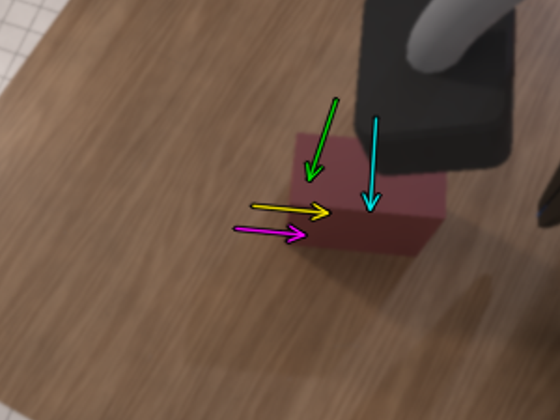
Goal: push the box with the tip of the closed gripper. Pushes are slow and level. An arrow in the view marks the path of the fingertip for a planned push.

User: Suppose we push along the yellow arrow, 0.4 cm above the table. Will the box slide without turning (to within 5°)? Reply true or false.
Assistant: true
